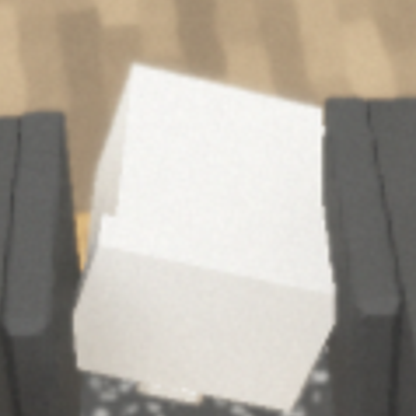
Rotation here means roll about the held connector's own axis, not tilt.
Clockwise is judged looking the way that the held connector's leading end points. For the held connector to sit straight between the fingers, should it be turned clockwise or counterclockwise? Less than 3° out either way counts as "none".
Counterclockwise
